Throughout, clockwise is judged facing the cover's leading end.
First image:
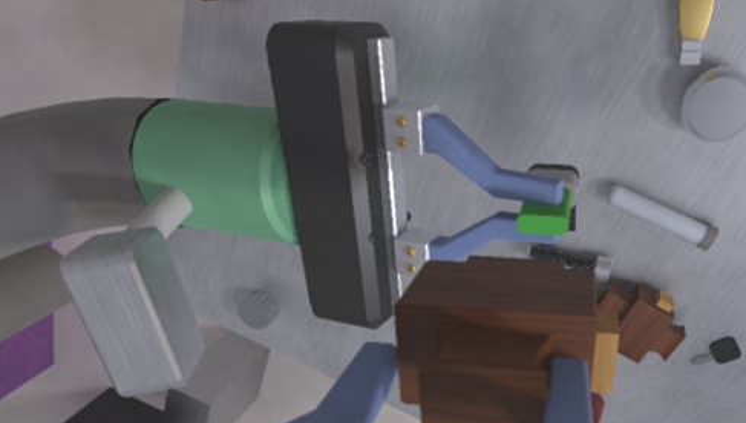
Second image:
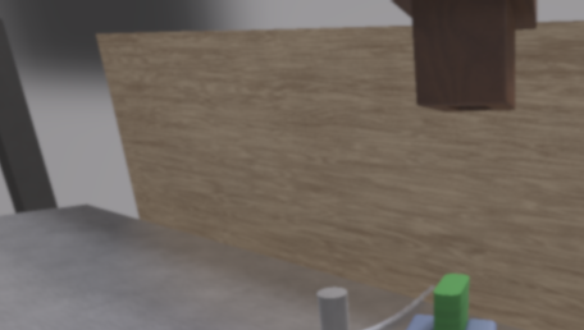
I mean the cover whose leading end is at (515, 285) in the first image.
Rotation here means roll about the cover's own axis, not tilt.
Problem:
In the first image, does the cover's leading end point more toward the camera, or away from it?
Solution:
away
